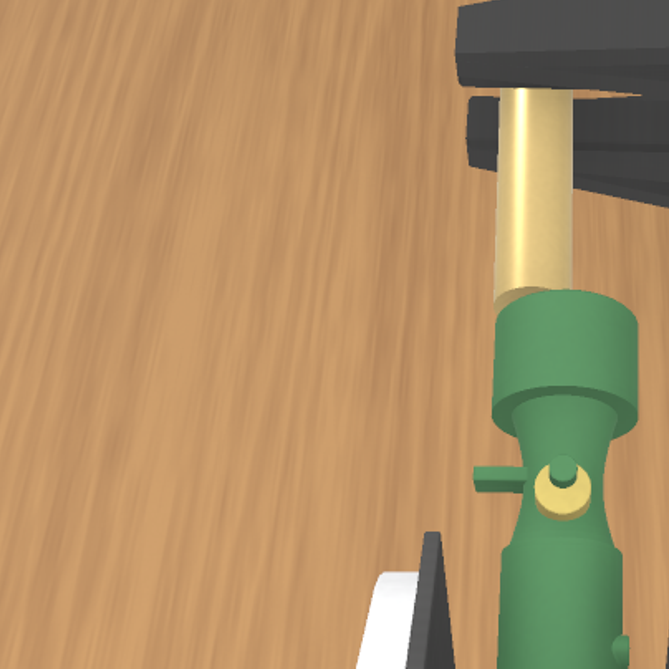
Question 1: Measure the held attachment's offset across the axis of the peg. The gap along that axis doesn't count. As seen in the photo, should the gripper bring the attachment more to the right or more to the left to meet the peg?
It should bring it more to the left.
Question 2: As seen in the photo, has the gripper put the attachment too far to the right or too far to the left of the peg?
It has put it too far to the right.
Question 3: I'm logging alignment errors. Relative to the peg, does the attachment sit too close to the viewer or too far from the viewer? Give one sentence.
It sits too close to the viewer.
